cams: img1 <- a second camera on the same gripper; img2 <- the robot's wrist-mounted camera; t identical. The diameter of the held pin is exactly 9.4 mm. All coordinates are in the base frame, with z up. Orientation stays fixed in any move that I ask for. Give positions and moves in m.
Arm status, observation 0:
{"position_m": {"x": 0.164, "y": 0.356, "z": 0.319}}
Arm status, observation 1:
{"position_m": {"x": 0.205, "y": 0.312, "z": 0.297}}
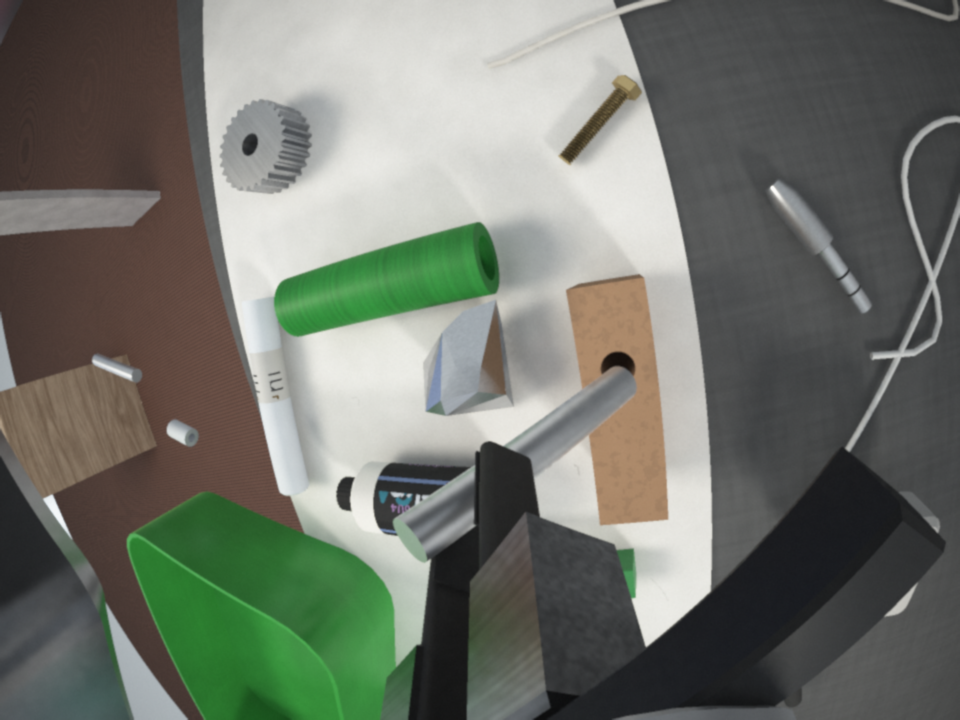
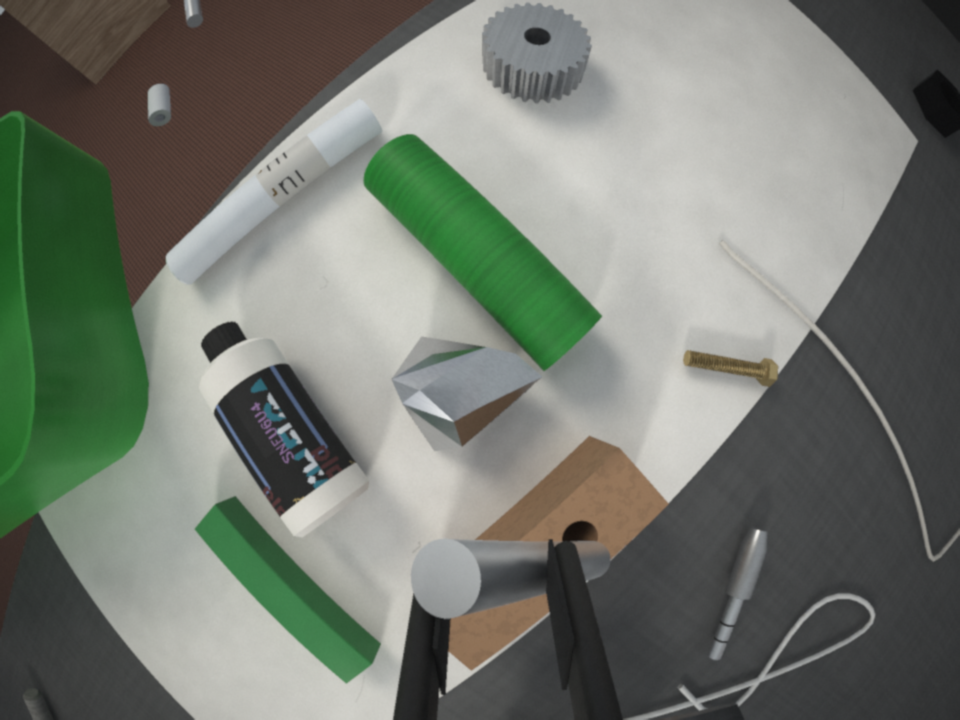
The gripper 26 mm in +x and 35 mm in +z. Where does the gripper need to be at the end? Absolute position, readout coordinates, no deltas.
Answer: {"x": 0.231, "y": 0.312, "z": 0.332}
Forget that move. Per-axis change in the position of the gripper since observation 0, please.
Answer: {"x": 0.041, "y": -0.044, "z": -0.022}
